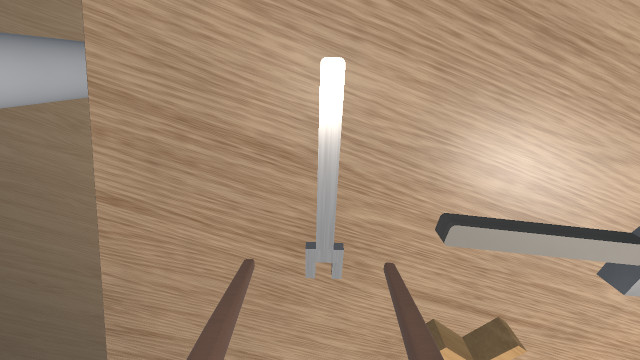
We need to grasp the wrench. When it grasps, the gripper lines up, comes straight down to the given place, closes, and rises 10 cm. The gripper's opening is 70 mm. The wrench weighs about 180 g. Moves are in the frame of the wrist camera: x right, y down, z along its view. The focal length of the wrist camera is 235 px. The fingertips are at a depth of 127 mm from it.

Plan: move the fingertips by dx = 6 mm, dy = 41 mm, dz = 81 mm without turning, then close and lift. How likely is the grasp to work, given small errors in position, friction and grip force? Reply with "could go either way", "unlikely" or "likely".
could go either way

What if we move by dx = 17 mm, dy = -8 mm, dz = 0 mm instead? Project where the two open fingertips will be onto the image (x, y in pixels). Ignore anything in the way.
(285, 247) and (414, 250)

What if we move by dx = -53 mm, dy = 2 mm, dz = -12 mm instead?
(139, 275) and (282, 279)
